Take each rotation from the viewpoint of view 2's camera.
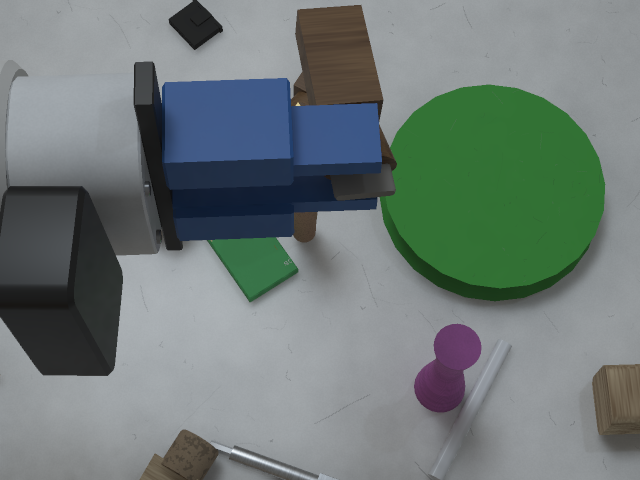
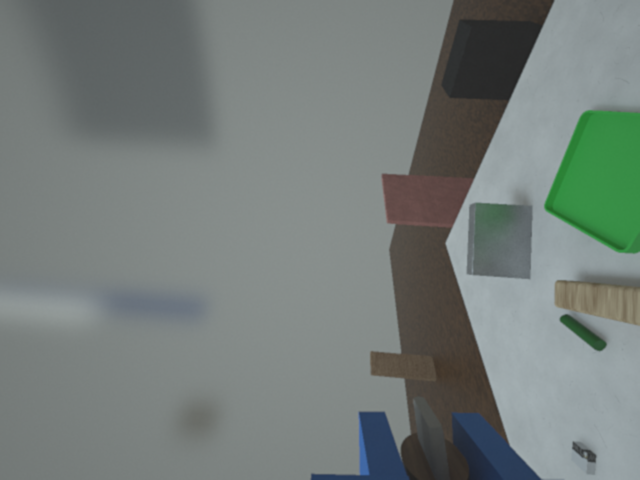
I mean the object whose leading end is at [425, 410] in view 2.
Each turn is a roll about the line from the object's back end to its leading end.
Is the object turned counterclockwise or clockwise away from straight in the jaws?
clockwise
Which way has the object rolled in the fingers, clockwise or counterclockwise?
clockwise
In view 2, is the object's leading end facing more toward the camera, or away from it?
toward
